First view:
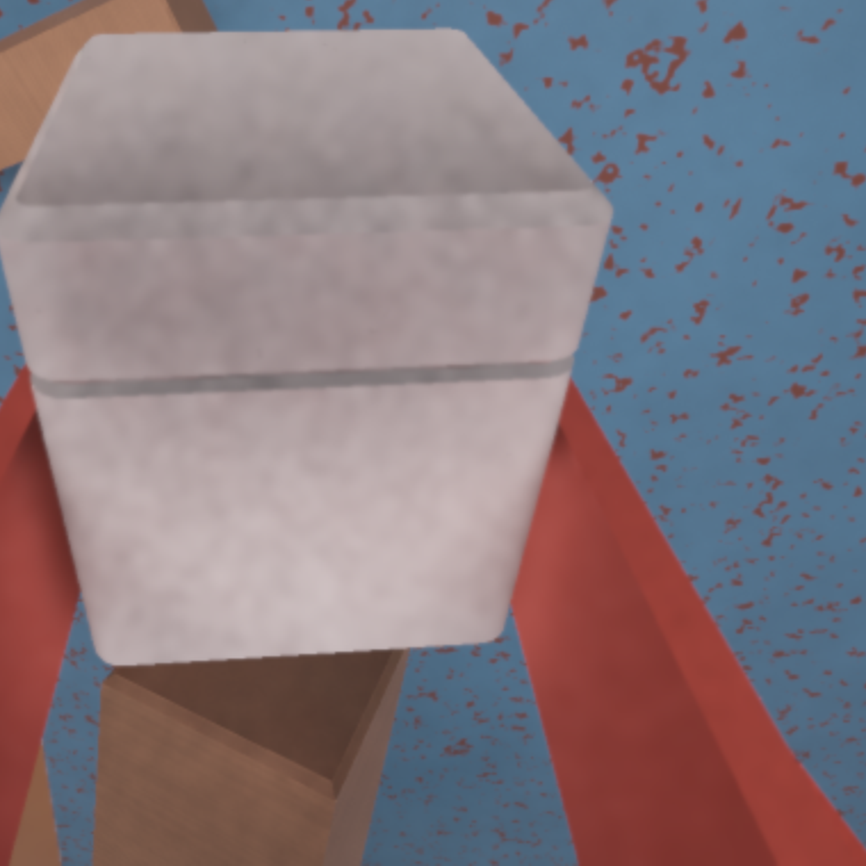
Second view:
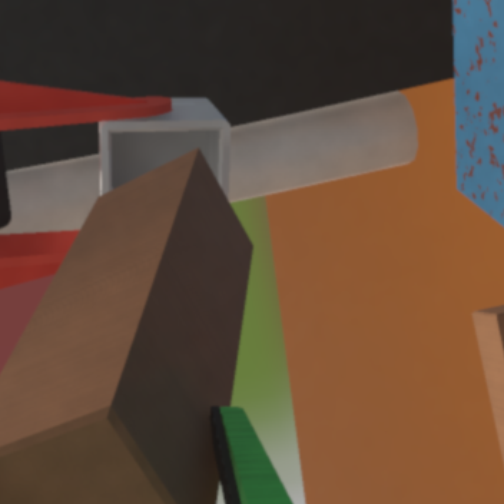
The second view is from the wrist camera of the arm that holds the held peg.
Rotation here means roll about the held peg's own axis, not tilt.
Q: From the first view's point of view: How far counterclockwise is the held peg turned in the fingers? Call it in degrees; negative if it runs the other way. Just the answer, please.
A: -30

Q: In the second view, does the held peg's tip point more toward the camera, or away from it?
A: Away
